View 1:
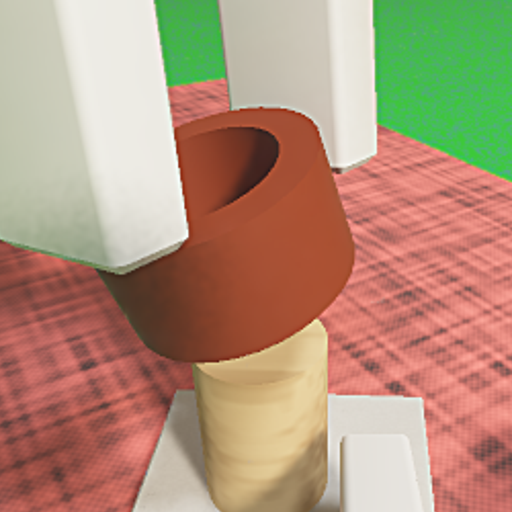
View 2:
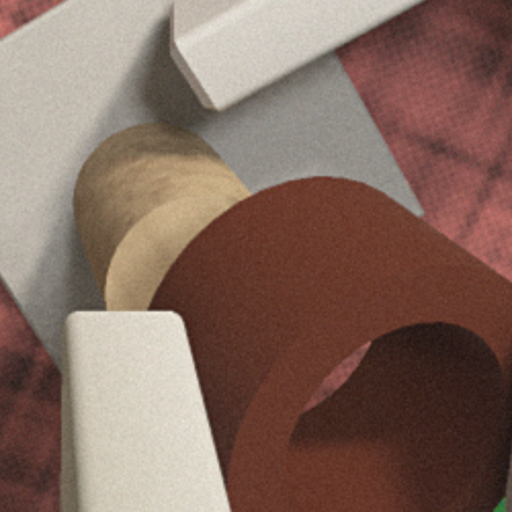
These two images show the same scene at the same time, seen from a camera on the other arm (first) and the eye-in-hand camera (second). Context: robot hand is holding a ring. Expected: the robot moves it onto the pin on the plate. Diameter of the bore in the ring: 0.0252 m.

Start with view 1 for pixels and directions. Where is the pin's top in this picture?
(259, 340)
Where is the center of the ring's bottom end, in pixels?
(243, 276)
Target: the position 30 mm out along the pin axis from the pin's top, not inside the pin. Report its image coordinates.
(249, 185)
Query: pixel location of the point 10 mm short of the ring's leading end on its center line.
(220, 227)
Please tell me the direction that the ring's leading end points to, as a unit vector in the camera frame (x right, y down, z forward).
[0.27, 0.75, 0.60]
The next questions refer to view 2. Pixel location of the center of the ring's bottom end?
(286, 327)
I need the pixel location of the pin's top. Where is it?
(202, 289)
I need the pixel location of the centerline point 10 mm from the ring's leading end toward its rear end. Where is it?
(338, 379)
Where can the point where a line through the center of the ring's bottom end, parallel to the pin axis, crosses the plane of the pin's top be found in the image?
(246, 269)
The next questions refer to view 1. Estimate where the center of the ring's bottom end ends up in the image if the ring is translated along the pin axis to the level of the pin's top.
(250, 360)
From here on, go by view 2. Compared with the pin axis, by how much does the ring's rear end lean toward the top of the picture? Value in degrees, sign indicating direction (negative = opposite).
-8
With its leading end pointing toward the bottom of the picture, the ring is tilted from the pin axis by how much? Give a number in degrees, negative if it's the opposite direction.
-8
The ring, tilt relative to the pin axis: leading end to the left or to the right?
left
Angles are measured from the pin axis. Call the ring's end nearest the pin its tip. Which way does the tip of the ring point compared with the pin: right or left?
Left
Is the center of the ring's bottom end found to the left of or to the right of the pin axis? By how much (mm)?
5.5 mm right
